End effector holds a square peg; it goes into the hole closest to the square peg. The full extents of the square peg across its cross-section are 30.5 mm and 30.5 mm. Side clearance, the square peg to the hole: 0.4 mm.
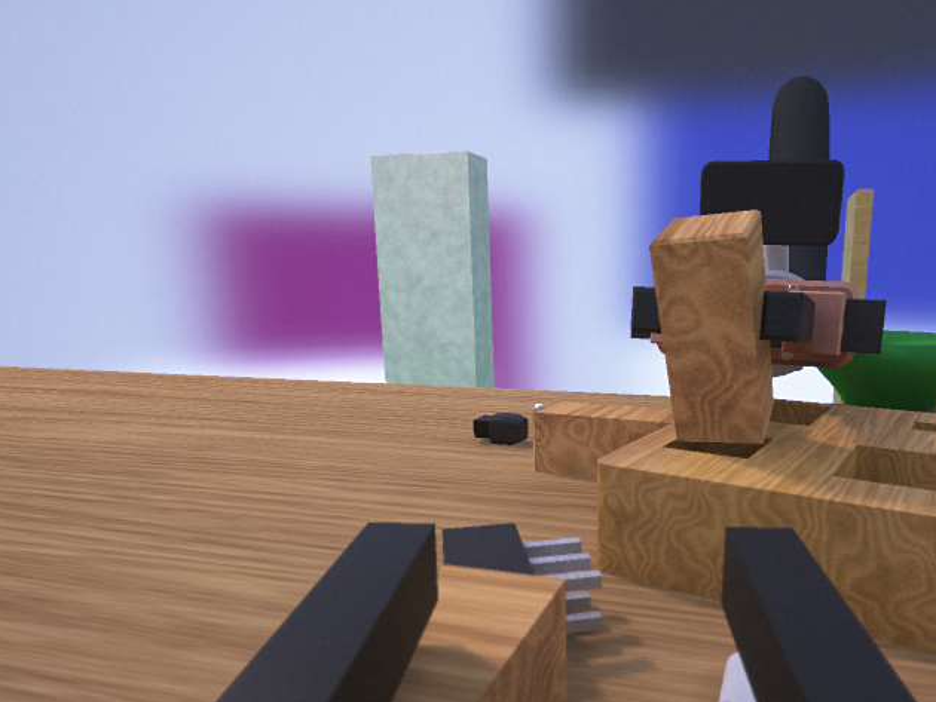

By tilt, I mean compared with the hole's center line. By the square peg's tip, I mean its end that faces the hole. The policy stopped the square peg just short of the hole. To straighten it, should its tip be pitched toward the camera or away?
Its tip should be pitched toward the camera.

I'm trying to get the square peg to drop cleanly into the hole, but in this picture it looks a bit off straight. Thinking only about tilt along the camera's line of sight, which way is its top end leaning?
Toward the camera

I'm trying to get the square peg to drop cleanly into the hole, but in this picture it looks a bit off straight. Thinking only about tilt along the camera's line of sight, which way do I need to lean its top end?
Away from the camera

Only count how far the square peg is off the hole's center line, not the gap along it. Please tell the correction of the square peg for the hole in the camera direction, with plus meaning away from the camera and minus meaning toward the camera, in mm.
-7.6 mm

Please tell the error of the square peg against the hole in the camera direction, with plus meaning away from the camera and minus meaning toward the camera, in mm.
+7.6 mm

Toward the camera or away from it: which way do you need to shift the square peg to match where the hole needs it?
Toward

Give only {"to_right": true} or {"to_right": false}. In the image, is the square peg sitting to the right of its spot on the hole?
{"to_right": true}

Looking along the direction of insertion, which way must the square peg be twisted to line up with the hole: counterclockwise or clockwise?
clockwise

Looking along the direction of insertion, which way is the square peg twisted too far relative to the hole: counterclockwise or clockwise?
counterclockwise

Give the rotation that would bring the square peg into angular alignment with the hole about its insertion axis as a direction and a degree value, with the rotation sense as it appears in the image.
clockwise 9 deg

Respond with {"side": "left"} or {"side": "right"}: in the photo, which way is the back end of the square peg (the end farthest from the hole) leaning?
{"side": "left"}

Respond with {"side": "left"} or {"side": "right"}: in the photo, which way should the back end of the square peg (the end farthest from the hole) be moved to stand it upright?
{"side": "right"}

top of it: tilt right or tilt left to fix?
right
